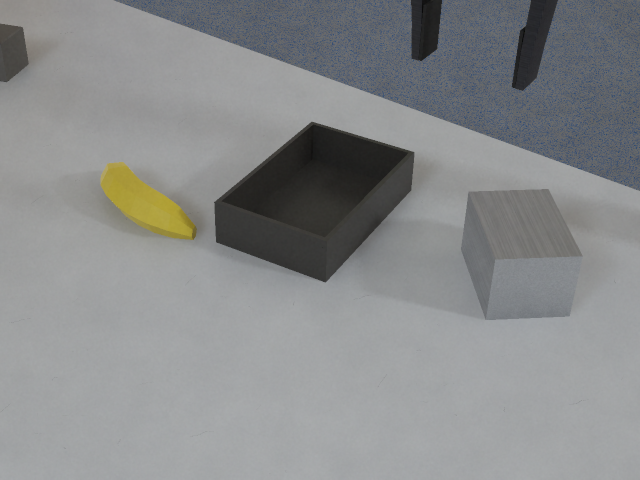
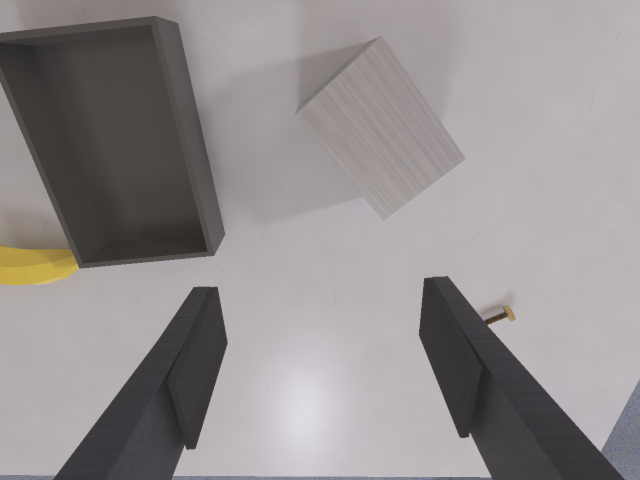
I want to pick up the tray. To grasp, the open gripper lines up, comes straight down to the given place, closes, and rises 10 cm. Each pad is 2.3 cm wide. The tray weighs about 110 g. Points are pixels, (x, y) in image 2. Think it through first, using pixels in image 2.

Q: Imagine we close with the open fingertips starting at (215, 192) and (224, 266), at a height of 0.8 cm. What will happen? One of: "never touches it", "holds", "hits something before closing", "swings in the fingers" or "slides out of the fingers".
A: Way in: a finger hits the tray at (202, 205).
Answer: hits something before closing
